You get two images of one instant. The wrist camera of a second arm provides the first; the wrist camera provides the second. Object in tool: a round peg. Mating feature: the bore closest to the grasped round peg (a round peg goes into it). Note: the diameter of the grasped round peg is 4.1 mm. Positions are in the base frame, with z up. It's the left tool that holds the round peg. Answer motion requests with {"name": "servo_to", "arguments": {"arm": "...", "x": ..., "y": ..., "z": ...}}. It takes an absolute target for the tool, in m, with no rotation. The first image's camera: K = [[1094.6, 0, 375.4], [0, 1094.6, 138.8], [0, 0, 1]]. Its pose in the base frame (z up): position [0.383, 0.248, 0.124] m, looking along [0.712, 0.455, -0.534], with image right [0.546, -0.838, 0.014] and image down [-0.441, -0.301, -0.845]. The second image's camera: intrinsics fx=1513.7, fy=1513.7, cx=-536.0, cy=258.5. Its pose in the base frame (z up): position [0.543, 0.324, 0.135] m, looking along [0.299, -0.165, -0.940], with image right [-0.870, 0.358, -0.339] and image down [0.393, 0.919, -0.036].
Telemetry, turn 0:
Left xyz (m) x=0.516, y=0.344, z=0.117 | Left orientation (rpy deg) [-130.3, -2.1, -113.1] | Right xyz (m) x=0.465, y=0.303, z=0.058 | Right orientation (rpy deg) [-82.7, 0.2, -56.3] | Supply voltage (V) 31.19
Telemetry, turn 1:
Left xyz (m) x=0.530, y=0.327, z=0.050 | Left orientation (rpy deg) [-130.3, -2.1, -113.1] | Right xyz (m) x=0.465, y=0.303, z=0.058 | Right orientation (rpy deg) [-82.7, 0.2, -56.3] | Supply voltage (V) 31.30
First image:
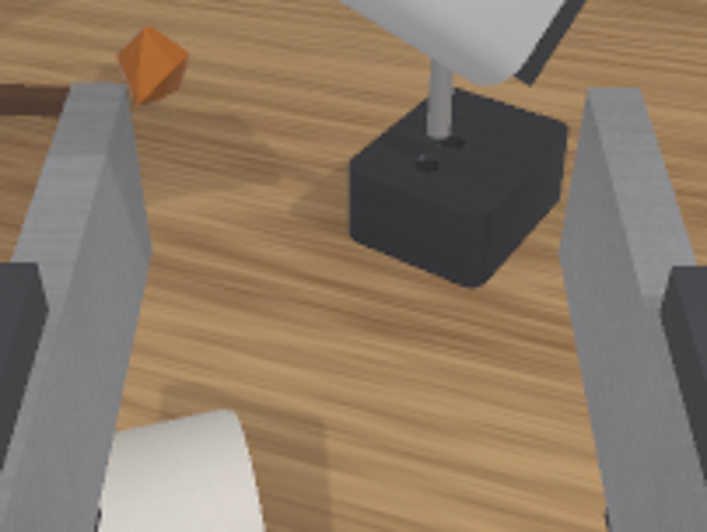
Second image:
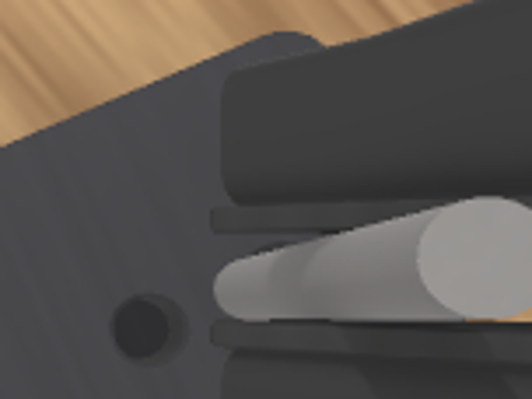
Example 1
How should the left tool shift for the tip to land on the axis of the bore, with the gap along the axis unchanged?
{"name": "servo_to", "arguments": {"arm": "left", "x": 0.527, "y": 0.327, "z": 0.050}}
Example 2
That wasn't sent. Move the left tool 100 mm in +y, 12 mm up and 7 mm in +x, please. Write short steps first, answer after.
Now at x=0.530, y=0.327, z=0.050
Move by x=0.007, y=0.100, z=0.012
x: 0.530 + 0.007 = 0.537
y: 0.327 + 0.100 = 0.427
z: 0.050 + 0.012 = 0.062
=> {"name": "servo_to", "arguments": {"arm": "left", "x": 0.537, "y": 0.427, "z": 0.062}}
